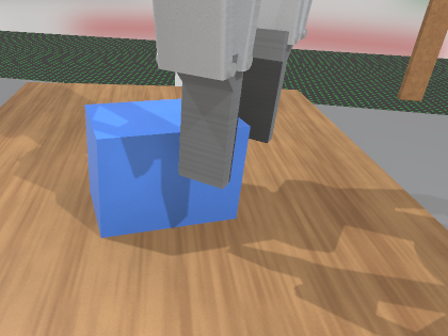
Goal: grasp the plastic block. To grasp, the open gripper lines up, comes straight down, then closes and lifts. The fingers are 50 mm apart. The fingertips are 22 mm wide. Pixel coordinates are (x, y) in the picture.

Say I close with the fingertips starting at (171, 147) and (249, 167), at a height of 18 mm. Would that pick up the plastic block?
No
